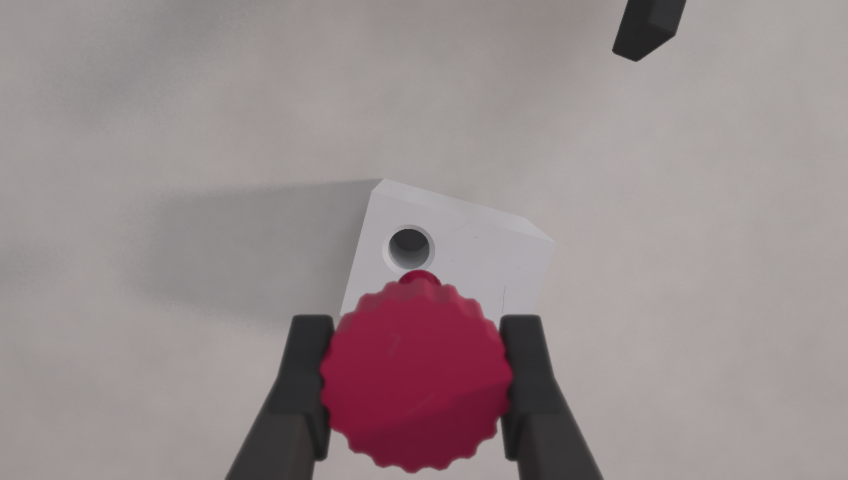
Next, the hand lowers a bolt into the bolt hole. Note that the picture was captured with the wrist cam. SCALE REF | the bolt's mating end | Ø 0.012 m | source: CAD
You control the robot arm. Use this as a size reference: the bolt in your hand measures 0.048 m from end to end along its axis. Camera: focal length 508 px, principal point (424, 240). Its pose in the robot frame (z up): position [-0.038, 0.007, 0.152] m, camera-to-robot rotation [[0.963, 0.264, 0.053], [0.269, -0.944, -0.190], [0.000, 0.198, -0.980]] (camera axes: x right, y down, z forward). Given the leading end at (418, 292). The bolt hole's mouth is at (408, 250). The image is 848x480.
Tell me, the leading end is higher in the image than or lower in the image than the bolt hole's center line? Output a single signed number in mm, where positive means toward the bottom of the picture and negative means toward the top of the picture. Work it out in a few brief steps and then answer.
Leading end at (418, 292), bolt hole at (408, 250)
Gap along the axis ≈ 33.2 mm
Pushed straight in, it lands at (419, 259)
Its miss has a component of 9.3 px toward the bottom of the picture
Scale that way ≈ 3.2 px/mm
Offset = 9.3 / 3.2 = 2.9 mm
Answer: 2.9
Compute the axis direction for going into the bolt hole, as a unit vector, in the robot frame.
[0.00, 0.00, -1.00]
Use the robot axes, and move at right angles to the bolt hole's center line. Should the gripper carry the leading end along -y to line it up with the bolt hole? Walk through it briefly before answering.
Move right ≈ -3.4 mm, along [0.96, 0.27, 0.00]
Move toward the bottom of the picture ≈ -2.9 mm, along [0.27, -0.96, 0.00]
y: -3.4 × 0.27 + -2.9 × -0.96 = 1.9 mm
Answer: no
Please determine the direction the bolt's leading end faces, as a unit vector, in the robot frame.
[0.00, 0.00, -1.00]
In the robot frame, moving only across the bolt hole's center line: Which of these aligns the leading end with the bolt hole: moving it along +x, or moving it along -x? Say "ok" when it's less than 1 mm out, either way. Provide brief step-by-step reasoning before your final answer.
Move right ≈ -3.4 mm, along [0.96, 0.27, 0.00]
Move toward the bottom of the picture ≈ -2.9 mm, along [0.27, -0.96, 0.00]
x: -3.4 × 0.96 + -2.9 × 0.27 = -4.0 mm
Answer: -x
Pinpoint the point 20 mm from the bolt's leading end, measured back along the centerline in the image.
(417, 321)
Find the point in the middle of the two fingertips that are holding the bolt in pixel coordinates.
(416, 341)
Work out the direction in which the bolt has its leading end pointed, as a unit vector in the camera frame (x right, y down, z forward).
[0.00, -0.20, 0.98]
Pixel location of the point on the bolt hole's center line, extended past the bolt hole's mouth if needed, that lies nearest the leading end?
(404, 280)
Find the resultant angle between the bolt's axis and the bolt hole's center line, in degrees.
0 deg
